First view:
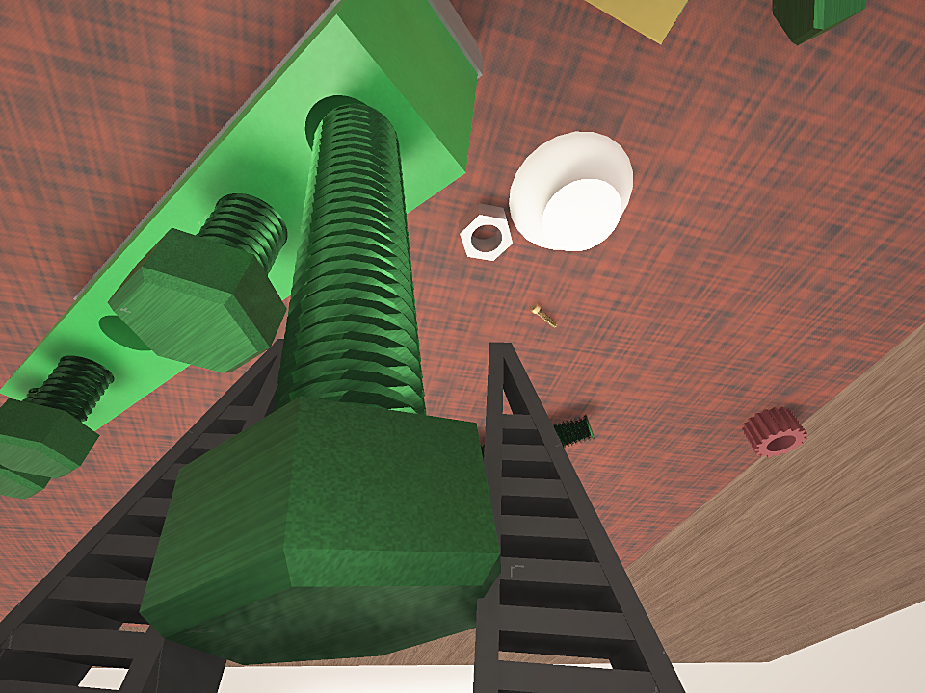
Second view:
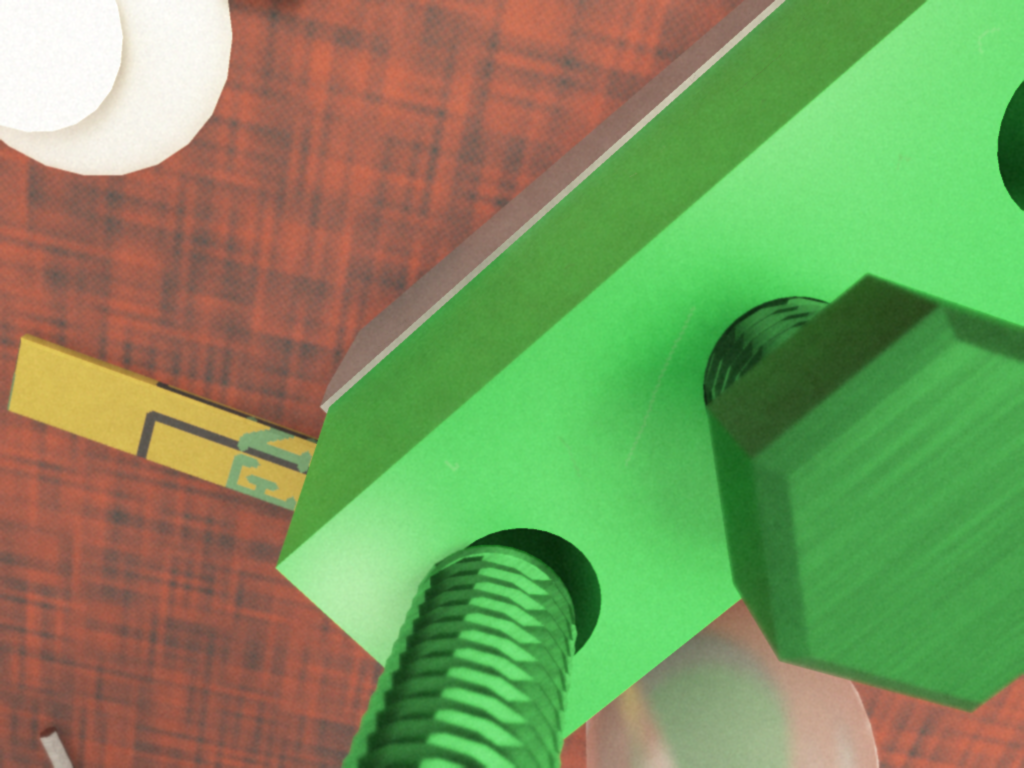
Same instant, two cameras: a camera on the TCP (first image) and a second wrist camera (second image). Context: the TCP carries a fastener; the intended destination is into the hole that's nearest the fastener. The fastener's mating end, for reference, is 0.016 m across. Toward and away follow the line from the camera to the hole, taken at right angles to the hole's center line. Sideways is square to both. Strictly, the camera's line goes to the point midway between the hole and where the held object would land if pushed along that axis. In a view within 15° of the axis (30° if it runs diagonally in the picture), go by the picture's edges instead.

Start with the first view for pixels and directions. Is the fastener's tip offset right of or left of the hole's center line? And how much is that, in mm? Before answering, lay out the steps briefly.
Leading end at (358, 144), hole at (347, 139)
Gap along the axis ≈ 1.6 mm
Pushed straight in, it lands at (359, 140)
Its miss has a component of 11.4 px right
Scale that way ≈ 5.56 px/mm
Offset = 11.4 / 5.56 = 2.1 mm
=> 2.1 mm right
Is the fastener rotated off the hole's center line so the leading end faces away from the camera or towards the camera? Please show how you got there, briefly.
Leading end at (358, 144)
50 mm back along its center line: (354, 331)
If it were straight, that would be at (274, 340)
The difference has a component of 31.9 px towards the camera
At about 5.02 px/mm, that's 31.9 / 5.02 = 6.4 mm
Its tail end leans asin(6.4 / 50) = 7° that way, so its leading end points away from the camera
=> Away
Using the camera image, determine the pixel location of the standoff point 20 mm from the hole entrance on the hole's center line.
(321, 197)
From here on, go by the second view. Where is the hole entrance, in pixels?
(519, 604)
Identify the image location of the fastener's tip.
(496, 614)
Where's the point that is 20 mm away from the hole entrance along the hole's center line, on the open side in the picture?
(539, 727)
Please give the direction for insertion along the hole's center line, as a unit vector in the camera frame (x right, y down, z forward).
[-0.07, -0.29, 0.96]
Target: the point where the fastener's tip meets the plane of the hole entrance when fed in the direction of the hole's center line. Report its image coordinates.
(495, 605)
